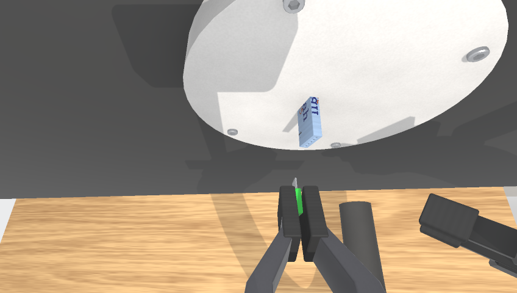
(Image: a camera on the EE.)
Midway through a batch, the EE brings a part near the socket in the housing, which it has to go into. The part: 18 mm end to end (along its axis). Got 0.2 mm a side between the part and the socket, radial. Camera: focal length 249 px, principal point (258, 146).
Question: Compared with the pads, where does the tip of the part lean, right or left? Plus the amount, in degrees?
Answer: Hard to tell from this view: somewhere between 34° left and 7° right. I'd look again from closer, or from another side.
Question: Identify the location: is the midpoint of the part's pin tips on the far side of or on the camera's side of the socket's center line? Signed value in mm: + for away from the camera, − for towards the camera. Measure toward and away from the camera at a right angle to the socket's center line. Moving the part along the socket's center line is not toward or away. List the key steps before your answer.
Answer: Tip at (294, 180), socket at (310, 141)
Gap along the axis ≈ 12.1 mm
Pushed straight in, it lands at (293, 159)
Its miss has a component of 16.0 px away from the camera
Scale that way ≈ 0.69 px/mm
Offset = 16.0 / 0.69 = 23.2 mm
Answer: 23.2
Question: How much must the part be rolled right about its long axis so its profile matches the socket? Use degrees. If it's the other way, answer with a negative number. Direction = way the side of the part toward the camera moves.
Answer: 17
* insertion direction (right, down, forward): [0.01, -0.93, 0.37]
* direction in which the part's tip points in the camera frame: [-0.03, -0.92, 0.39]
